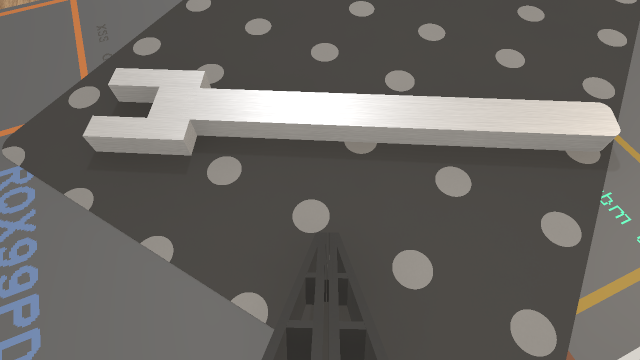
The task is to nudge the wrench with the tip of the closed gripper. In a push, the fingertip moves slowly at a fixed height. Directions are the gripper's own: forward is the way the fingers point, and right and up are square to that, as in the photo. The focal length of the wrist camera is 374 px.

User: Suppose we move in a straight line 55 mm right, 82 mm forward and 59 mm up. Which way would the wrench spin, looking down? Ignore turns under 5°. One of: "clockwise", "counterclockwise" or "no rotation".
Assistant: counterclockwise

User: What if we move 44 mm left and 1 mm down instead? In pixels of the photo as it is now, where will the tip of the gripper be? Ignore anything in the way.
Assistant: [216, 242]
